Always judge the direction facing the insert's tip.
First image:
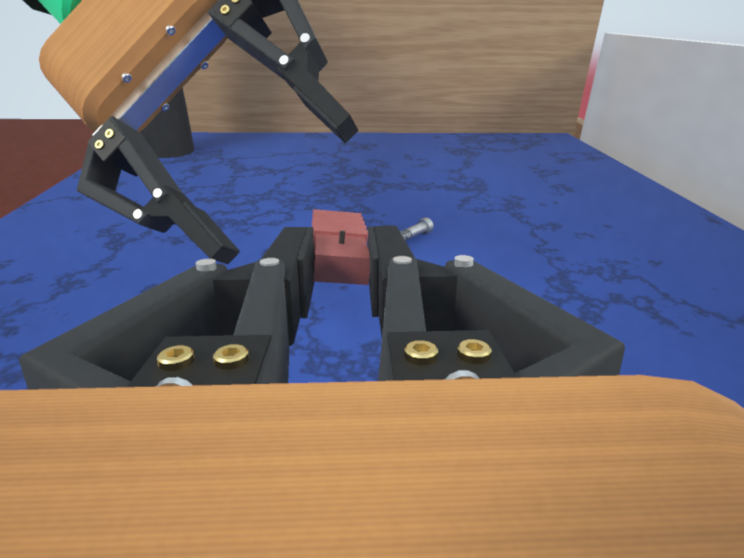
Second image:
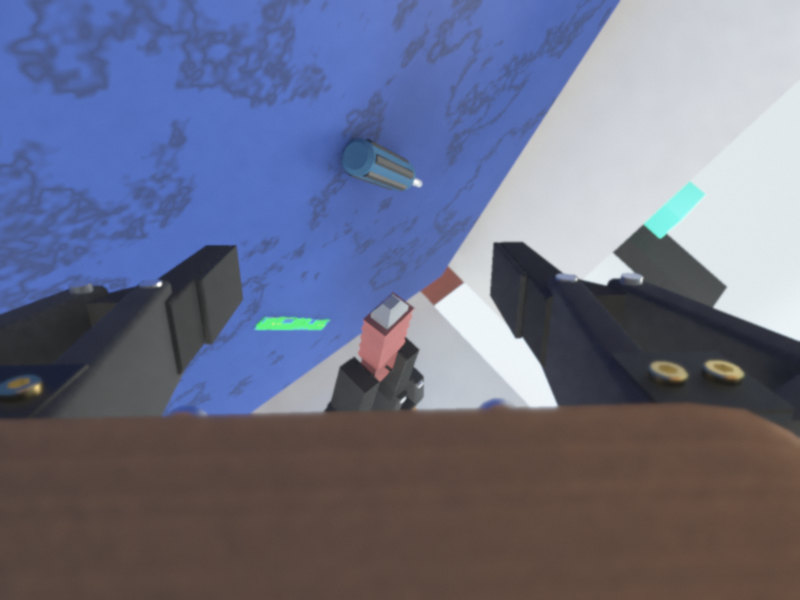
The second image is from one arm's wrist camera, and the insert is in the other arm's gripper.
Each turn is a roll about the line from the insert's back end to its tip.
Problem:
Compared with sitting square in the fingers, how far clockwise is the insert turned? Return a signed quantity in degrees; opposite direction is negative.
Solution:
-6
